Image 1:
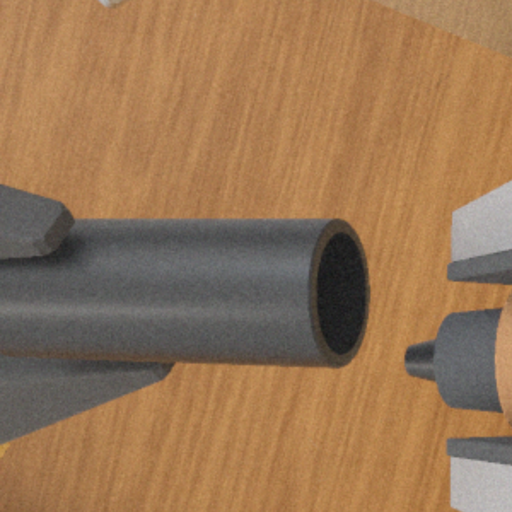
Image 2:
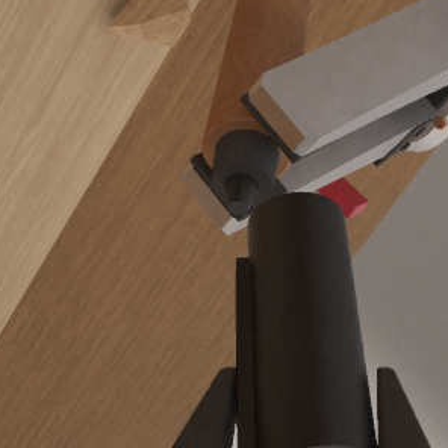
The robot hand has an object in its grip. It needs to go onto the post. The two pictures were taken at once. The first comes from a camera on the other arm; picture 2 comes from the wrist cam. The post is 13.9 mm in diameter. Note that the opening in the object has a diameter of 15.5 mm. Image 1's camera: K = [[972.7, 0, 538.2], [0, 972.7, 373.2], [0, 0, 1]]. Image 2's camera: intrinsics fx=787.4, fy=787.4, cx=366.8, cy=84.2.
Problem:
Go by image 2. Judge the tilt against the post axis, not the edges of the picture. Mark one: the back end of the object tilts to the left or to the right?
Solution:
right

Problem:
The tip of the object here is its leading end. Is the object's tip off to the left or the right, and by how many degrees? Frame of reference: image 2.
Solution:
The left, 8°

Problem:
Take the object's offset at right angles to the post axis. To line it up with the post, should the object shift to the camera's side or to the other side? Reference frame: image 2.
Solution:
the other side

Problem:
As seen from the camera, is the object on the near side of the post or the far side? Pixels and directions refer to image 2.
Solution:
near

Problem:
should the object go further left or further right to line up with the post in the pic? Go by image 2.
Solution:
further left

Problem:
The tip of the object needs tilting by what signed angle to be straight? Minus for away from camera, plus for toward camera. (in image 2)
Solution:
-2°
